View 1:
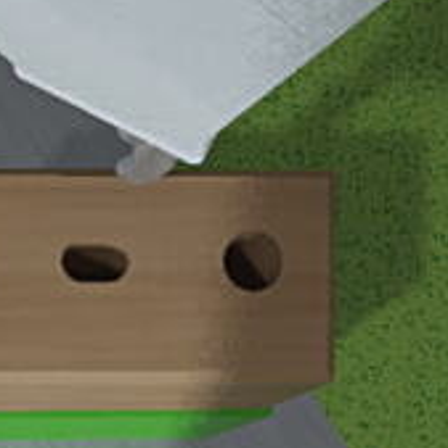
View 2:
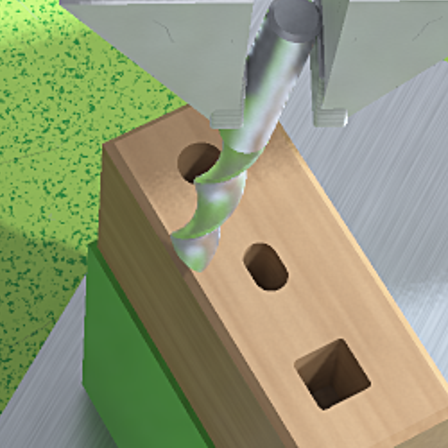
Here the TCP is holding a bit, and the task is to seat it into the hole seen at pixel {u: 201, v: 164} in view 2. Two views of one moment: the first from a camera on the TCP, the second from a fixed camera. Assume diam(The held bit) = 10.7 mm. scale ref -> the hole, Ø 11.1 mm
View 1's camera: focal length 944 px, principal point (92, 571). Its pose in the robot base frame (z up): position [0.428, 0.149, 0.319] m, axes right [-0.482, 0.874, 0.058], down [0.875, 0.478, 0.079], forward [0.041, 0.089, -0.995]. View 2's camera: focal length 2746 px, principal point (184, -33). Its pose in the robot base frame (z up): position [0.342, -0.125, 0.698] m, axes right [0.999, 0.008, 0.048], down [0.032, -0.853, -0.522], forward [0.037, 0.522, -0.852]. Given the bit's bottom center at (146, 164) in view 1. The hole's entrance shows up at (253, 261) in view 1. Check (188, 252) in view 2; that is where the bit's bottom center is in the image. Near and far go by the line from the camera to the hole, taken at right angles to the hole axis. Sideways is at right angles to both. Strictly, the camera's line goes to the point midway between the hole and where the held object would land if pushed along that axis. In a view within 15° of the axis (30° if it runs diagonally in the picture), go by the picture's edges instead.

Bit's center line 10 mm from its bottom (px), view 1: (148, 150)
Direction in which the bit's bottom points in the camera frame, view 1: [0.02, -0.20, 0.98]
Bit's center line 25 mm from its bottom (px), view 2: (210, 203)
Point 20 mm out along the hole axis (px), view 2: (206, 122)
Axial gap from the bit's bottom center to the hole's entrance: 5.9 mm
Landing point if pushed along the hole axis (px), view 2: (187, 264)
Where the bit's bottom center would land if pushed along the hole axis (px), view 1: (142, 176)

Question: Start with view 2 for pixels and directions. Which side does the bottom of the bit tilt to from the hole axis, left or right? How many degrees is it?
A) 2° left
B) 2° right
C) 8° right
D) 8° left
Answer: D

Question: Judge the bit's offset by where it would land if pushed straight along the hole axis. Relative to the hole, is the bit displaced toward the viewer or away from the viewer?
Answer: Toward the viewer

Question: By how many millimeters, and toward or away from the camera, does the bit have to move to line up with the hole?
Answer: 25.3 mm away from the camera.

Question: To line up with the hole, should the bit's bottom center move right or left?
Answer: Right

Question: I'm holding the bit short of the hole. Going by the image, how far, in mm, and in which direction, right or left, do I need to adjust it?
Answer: 0.7 mm, right
